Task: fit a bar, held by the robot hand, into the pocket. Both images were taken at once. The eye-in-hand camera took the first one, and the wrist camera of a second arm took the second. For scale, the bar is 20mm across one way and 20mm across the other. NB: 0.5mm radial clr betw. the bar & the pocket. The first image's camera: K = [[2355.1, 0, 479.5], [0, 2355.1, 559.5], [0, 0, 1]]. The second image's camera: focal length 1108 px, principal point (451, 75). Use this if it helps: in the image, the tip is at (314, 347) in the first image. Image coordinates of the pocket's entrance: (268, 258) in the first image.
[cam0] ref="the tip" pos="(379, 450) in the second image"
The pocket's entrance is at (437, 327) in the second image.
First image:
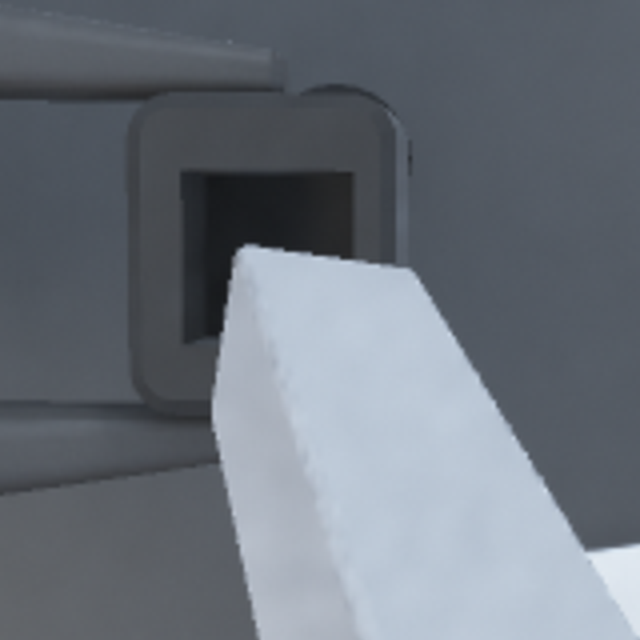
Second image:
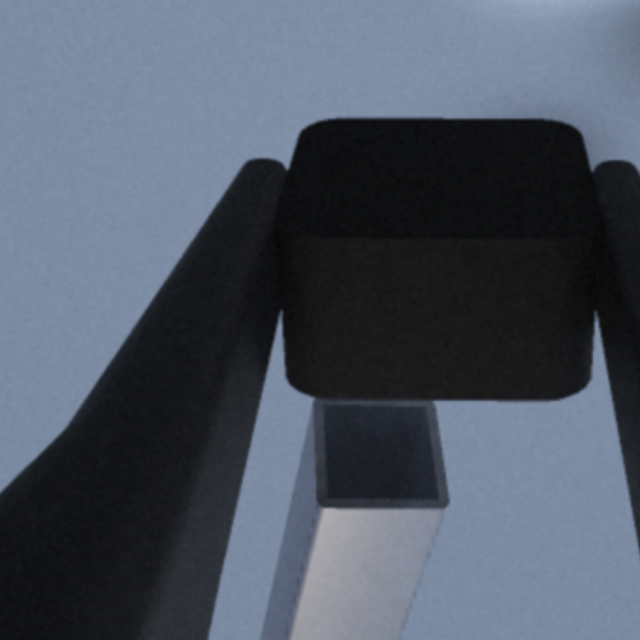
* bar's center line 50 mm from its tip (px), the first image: (371, 492)
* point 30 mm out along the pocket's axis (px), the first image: (233, 261)
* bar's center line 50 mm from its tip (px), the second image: (330, 623)
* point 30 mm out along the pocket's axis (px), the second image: (437, 497)
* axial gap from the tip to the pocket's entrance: 28.9 mm
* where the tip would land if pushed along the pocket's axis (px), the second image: (375, 291)
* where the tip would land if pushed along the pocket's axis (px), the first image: (339, 335)

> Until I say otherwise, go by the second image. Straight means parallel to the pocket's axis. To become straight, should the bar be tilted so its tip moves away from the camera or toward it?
It should be tilted so its tip moves away from the camera.

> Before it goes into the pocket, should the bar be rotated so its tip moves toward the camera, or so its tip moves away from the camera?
It should be rotated so its tip moves away from the camera.

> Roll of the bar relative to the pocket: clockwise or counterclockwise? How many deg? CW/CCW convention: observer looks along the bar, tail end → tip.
clockwise, 9 degrees

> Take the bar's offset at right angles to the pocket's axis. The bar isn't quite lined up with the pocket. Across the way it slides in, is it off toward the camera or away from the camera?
away

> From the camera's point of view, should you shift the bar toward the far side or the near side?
The near side

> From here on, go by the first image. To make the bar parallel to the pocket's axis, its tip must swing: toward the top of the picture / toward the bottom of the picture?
down

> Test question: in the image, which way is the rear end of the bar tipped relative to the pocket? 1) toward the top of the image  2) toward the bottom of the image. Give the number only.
2

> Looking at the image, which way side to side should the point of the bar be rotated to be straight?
Right

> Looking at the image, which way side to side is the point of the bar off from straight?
Left
